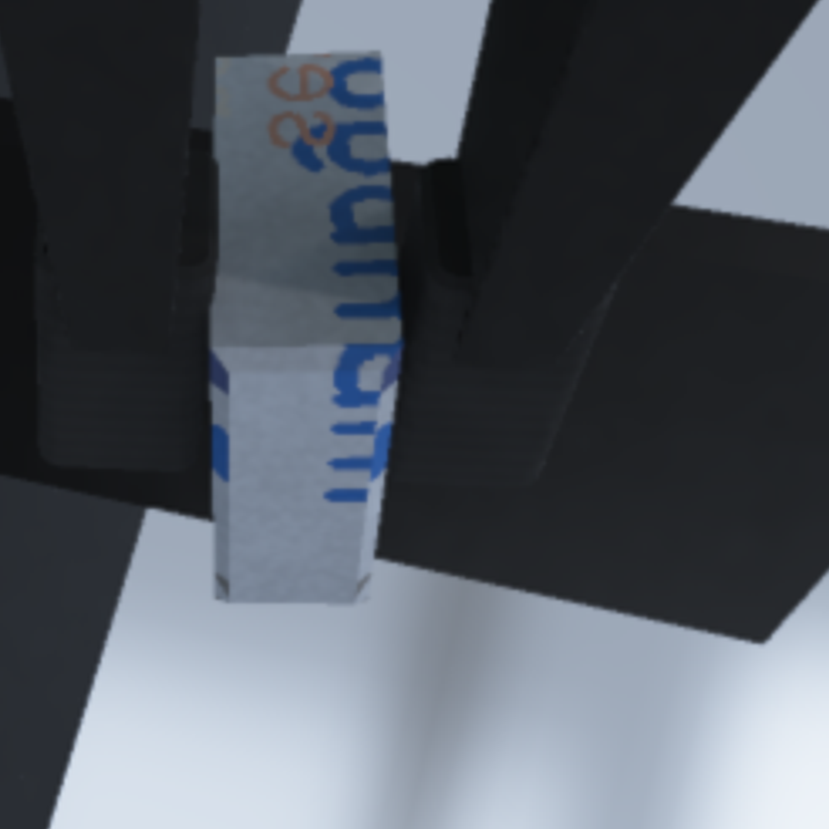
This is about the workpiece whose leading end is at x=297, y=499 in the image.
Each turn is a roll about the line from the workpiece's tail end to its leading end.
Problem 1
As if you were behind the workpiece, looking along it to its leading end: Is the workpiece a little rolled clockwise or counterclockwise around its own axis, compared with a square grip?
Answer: clockwise
